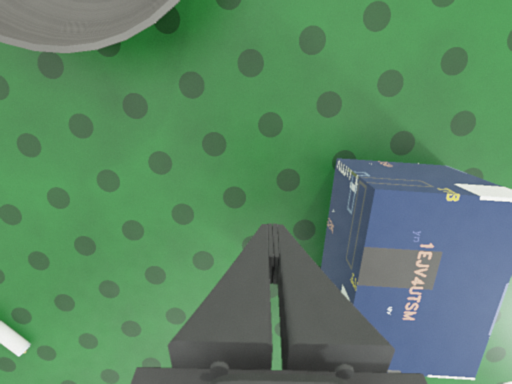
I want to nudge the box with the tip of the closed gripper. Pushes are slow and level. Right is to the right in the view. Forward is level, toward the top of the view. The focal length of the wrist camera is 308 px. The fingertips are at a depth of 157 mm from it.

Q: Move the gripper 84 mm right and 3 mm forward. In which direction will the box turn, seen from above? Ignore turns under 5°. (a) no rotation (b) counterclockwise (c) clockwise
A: c

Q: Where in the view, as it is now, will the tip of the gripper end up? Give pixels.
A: (438, 232)

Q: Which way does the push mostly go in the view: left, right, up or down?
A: right

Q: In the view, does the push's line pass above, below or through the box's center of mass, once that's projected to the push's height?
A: Above it
